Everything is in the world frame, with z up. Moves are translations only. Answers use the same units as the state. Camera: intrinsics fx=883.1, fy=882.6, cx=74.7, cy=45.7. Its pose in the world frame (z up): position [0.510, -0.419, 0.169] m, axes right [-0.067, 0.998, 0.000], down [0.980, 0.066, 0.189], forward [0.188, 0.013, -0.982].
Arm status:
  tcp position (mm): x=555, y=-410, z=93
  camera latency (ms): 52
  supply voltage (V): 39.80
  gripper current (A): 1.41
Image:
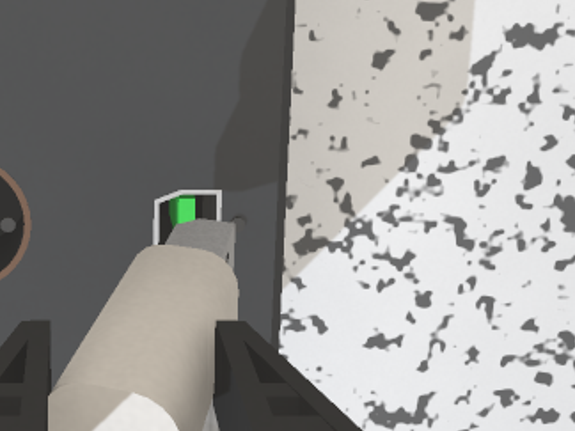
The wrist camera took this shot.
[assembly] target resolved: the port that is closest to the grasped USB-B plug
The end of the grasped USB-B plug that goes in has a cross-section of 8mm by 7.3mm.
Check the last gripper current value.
1.41 A

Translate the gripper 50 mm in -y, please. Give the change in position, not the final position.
x=0, y=-50, z=0

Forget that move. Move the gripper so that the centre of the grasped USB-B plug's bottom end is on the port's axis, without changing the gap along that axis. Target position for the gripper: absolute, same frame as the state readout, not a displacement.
x=555, y=-411, z=93
